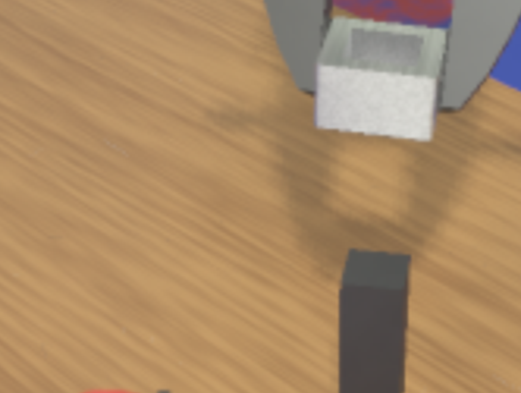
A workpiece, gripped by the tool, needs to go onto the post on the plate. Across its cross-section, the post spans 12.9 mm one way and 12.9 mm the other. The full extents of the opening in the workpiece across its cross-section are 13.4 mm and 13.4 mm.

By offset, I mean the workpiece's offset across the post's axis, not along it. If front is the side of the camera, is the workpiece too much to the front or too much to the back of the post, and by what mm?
Too much to the front, 2.8 mm.

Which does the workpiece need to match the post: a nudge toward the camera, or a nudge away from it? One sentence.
It needs a nudge away from the camera.
